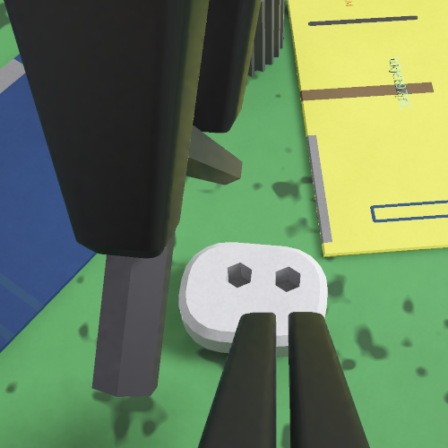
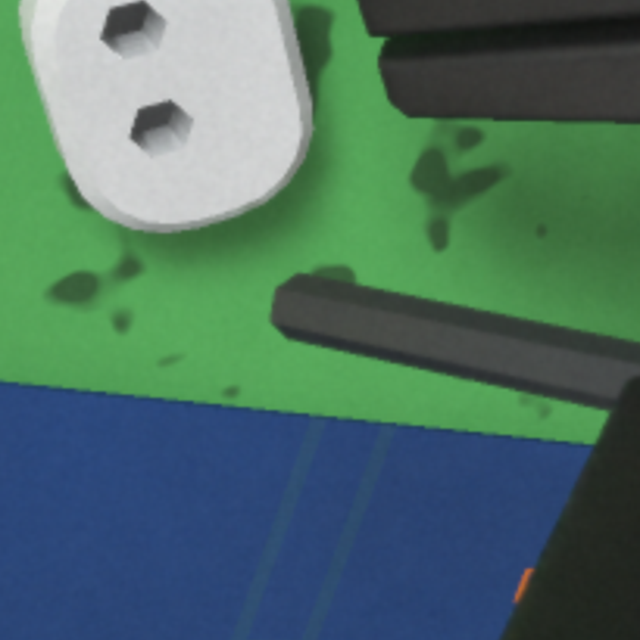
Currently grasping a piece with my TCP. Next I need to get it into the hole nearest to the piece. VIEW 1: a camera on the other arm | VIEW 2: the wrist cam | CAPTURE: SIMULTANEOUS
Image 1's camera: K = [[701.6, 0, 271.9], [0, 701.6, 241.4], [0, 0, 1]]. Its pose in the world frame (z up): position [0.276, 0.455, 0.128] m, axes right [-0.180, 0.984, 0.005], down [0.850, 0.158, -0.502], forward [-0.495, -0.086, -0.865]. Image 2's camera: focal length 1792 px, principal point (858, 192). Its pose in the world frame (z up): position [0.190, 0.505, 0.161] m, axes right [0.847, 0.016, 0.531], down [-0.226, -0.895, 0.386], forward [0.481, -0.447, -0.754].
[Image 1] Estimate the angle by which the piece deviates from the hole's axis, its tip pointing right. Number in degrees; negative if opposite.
5

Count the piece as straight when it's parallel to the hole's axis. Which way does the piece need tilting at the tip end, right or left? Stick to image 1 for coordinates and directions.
Left

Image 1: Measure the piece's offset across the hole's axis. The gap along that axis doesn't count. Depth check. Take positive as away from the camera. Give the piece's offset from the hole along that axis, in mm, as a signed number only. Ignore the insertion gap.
-1

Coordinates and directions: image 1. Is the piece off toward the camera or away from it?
toward

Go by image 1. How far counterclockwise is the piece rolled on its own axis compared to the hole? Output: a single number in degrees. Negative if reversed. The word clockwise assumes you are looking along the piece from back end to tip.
-2

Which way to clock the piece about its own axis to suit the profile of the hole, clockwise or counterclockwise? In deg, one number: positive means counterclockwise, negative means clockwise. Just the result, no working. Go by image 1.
2

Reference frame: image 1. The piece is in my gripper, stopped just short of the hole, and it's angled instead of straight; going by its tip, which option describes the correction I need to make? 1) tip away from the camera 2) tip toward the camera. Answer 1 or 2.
2

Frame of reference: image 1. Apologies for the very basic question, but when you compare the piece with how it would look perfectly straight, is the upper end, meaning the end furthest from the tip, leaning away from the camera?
No
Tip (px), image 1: (227, 168)
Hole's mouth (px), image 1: (238, 275)
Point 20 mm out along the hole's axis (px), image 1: (234, 220)
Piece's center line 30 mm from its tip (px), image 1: (199, 155)
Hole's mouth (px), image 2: (161, 128)
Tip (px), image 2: (289, 305)
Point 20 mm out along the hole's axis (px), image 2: (221, 218)
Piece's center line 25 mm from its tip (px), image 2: (579, 367)
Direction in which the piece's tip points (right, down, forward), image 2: [-0.91, -0.14, 0.39]
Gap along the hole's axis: 36 mm
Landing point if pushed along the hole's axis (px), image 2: (170, 129)
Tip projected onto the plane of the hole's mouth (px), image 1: (236, 278)

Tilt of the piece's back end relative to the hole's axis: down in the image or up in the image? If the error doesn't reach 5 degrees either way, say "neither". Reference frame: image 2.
neither

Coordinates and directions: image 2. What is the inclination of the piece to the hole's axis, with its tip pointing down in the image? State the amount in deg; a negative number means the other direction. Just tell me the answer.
3
